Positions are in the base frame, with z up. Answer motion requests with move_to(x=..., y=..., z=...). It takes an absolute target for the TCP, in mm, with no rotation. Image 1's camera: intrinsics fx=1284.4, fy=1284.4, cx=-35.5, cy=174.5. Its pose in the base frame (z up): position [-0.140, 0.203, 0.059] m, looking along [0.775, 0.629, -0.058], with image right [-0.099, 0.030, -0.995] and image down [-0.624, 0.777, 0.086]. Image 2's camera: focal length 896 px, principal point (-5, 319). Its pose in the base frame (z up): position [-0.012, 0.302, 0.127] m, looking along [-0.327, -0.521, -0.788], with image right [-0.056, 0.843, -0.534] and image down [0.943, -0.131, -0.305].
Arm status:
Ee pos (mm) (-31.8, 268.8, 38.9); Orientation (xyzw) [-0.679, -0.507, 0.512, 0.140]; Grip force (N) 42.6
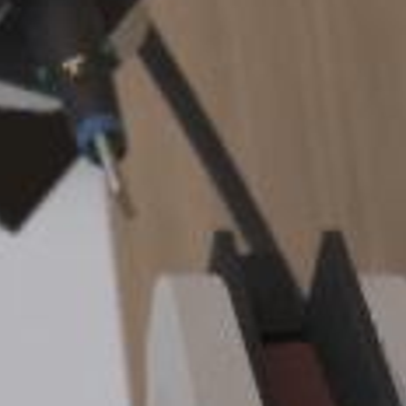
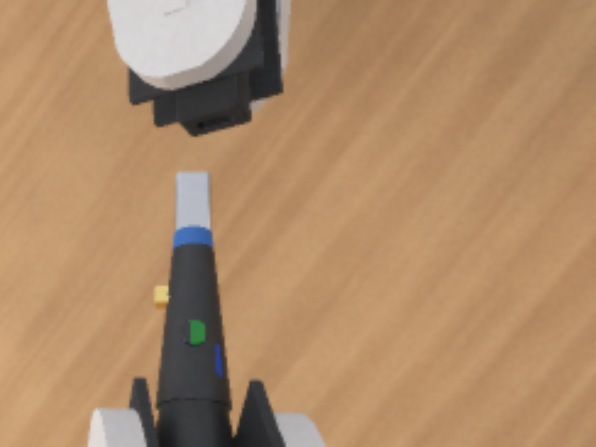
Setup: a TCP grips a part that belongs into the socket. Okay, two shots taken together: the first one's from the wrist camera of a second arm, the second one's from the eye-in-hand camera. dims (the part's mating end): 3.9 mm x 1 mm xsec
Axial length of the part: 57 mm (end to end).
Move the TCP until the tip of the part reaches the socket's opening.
move_to(x=-42.0, y=269.2, z=32.4)
